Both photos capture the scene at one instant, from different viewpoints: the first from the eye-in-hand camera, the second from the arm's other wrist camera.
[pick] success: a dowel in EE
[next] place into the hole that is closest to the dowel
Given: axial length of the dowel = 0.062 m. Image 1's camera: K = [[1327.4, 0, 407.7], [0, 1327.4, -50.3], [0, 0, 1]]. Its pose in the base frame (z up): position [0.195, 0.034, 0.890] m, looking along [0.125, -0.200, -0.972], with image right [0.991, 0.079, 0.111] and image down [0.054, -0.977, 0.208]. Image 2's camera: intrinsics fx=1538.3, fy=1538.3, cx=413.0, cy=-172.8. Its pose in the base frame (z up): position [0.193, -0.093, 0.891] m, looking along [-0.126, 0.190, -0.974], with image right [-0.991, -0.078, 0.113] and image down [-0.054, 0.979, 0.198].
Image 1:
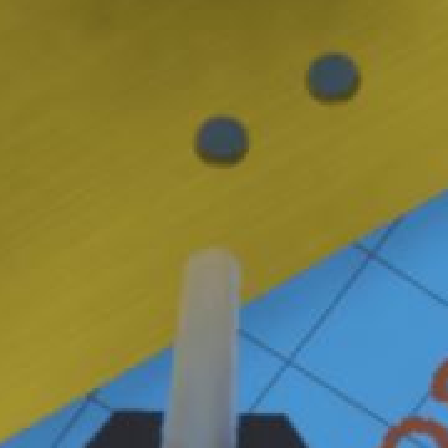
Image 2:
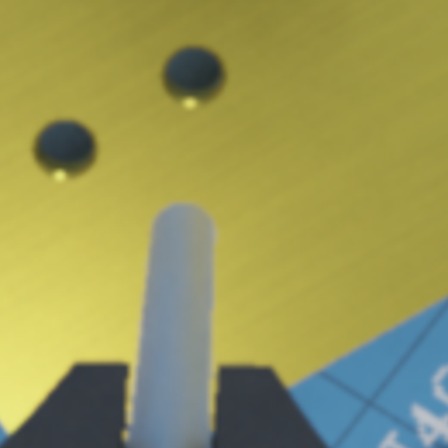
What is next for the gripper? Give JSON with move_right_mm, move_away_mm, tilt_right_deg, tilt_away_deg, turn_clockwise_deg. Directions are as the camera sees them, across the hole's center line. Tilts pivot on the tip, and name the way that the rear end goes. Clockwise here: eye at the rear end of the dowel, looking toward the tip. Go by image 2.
{"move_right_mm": 0.0, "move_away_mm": -0.1, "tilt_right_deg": 0, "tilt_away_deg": 0, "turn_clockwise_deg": 0}
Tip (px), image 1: [212, 273]
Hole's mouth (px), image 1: [221, 142]
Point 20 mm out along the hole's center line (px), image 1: [217, 200]
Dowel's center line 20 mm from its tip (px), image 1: [204, 372]
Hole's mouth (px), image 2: [193, 75]
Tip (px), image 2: [182, 232]
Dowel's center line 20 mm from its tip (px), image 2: [174, 346]
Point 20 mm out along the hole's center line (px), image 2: [189, 144]
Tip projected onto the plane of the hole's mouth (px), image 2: [194, 76]
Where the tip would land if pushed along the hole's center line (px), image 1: [221, 141]
